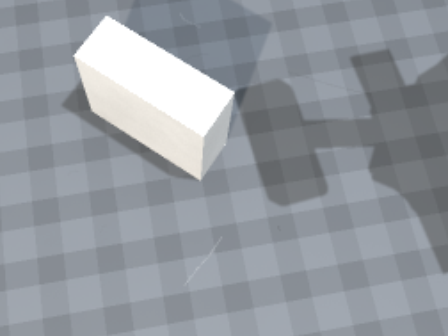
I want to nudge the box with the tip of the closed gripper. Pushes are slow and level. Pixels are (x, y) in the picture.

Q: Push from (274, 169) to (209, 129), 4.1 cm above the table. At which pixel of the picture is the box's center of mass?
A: (156, 102)

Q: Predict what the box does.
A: It slides along with almost no turn.
